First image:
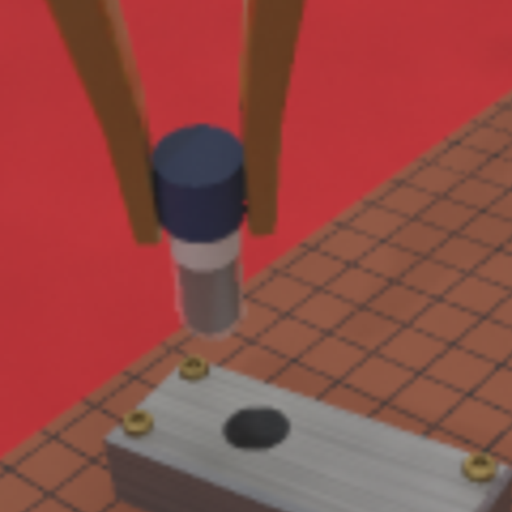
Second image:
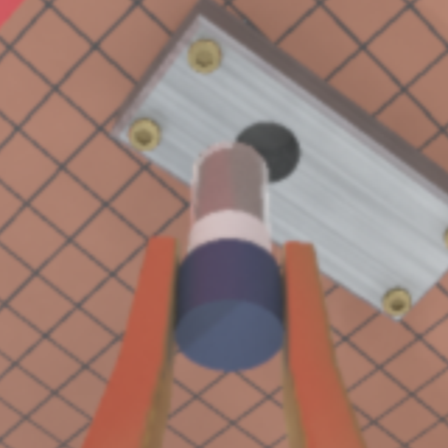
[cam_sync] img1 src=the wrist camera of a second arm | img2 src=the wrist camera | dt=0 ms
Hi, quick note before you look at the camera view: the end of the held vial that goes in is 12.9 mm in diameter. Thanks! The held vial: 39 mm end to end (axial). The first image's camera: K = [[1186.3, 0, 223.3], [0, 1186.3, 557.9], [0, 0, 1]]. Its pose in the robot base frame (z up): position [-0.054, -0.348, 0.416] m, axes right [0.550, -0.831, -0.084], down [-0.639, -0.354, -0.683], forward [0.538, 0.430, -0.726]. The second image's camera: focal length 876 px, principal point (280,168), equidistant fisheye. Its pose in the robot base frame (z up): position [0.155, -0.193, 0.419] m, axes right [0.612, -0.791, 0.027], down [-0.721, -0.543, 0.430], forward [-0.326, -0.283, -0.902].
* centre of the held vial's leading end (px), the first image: (212,317)
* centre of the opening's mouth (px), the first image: (256,428)
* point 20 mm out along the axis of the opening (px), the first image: (249,349)
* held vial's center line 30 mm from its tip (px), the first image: (201,198)
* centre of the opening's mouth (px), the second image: (266,153)
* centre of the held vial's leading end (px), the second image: (230,168)
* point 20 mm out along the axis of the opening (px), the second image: (267,198)
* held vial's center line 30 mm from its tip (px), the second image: (229,290)
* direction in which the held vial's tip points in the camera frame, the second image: [-0.04, -0.61, 0.79]
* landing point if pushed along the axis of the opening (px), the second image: (232,118)
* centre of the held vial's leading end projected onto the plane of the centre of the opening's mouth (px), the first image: (222,408)
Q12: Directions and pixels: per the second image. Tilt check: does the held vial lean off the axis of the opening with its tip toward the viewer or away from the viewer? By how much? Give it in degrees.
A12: toward, 12°
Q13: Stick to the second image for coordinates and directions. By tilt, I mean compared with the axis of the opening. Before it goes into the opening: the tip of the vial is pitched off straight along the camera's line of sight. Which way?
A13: Toward the lens
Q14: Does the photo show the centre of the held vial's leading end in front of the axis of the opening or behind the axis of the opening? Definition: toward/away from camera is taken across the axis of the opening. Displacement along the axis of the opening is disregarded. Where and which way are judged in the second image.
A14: in front
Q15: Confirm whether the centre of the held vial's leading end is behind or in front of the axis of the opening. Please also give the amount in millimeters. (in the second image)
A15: in front, 7.5 mm
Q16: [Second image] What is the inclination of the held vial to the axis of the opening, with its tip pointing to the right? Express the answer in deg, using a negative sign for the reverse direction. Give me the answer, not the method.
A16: -1
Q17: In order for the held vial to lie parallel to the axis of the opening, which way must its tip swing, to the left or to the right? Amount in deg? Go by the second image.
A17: right, 1°
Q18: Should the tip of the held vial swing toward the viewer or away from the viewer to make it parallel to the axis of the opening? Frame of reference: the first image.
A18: toward
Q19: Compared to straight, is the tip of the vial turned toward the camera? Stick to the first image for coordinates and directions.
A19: No
